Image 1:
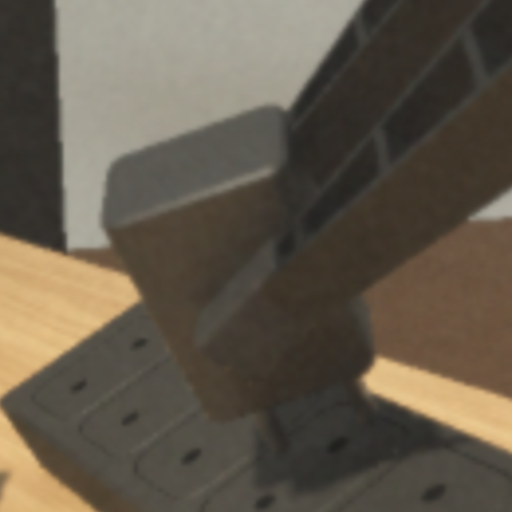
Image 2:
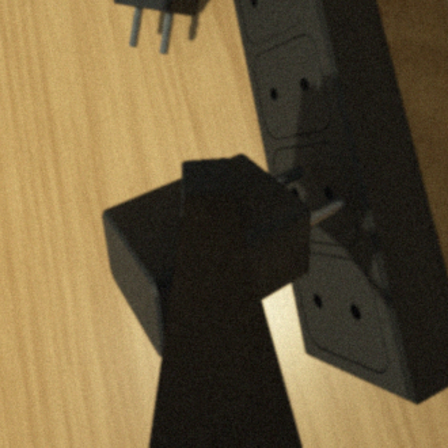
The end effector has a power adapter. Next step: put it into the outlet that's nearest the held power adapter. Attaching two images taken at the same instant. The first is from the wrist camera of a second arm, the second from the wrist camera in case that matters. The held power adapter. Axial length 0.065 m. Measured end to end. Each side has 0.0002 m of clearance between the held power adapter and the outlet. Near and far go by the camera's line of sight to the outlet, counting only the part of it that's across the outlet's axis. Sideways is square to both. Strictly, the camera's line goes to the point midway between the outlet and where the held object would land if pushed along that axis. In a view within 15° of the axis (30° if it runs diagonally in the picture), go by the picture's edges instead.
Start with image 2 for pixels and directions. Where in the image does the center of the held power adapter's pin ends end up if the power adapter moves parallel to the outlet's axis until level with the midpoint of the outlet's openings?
(326, 184)
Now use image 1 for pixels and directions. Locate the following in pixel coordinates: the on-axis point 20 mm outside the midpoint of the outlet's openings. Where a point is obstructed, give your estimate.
(255, 394)
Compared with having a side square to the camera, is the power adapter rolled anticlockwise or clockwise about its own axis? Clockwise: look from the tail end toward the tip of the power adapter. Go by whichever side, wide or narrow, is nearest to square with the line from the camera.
clockwise
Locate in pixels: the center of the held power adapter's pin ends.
(325, 433)
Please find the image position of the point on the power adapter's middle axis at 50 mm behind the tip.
(226, 232)
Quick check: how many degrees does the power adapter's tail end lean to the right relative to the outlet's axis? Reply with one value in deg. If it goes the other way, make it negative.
2
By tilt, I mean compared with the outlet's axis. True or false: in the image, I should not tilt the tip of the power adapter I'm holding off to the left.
True
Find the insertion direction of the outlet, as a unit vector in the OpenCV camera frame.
[0.40, 0.77, 0.50]
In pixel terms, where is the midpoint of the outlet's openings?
(301, 473)
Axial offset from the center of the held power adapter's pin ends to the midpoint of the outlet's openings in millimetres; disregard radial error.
2.1 mm
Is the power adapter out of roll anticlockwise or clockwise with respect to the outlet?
clockwise
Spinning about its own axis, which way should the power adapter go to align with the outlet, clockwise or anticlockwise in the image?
It should go anticlockwise.
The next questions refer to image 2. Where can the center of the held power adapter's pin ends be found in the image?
(320, 185)
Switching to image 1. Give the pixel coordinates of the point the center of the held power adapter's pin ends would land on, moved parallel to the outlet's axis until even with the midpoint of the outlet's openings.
(330, 442)
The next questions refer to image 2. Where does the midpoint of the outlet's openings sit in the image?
(311, 193)
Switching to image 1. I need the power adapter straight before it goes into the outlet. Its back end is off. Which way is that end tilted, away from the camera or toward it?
Toward the camera.
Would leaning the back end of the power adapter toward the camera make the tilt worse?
Yes
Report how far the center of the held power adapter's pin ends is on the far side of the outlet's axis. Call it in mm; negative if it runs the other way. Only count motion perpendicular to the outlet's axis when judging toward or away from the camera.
5.4
